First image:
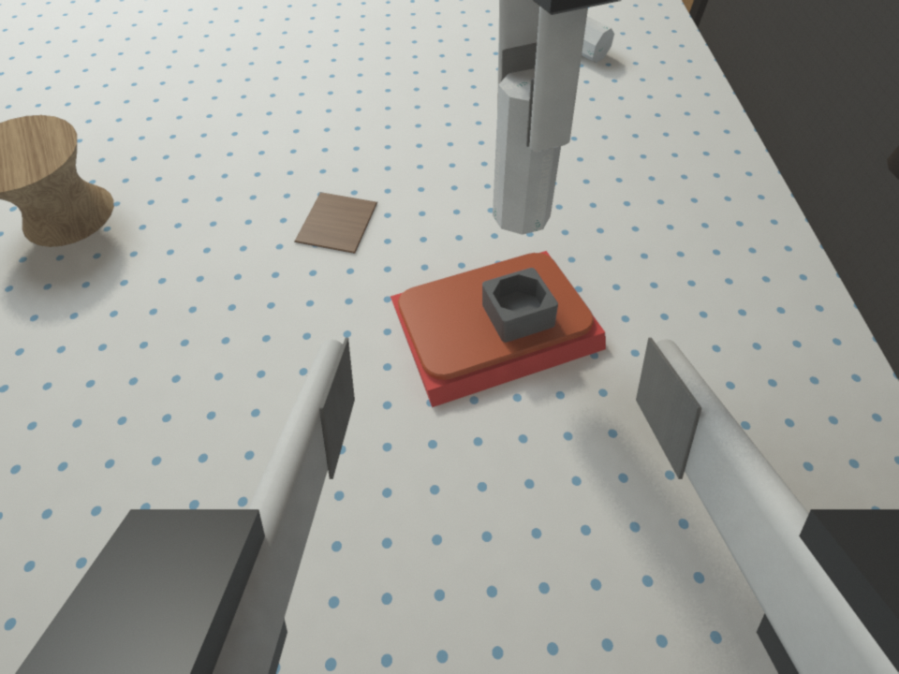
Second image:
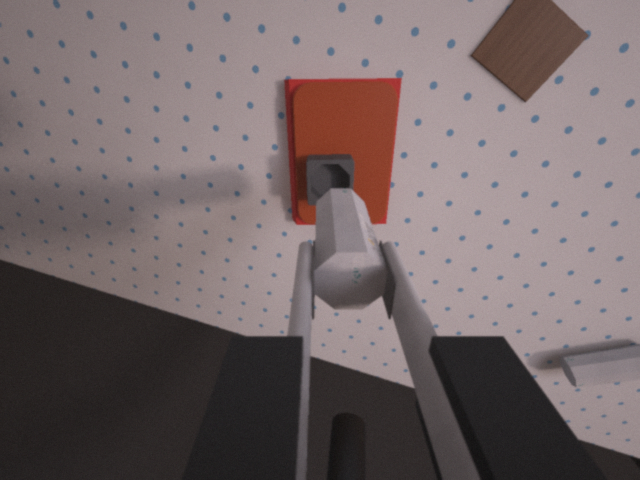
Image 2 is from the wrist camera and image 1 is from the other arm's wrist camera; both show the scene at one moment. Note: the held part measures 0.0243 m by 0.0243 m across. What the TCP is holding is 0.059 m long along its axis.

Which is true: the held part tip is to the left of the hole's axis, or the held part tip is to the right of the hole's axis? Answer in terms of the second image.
right
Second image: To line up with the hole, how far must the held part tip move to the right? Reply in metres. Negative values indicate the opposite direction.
-0.003
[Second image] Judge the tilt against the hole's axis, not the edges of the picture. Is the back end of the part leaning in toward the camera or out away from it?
away
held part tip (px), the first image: (521, 216)
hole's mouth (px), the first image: (519, 293)
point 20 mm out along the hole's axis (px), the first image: (521, 265)
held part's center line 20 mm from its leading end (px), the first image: (525, 177)
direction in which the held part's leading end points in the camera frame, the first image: [0.02, 0.64, 0.77]
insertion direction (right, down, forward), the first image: [0.05, 0.63, 0.78]
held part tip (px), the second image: (339, 211)
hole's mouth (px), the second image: (330, 183)
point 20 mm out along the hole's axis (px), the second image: (331, 193)
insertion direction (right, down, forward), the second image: [0.00, -0.47, 0.88]
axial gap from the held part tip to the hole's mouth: 0.047 m
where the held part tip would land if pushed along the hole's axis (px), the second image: (335, 183)
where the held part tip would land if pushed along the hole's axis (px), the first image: (516, 288)
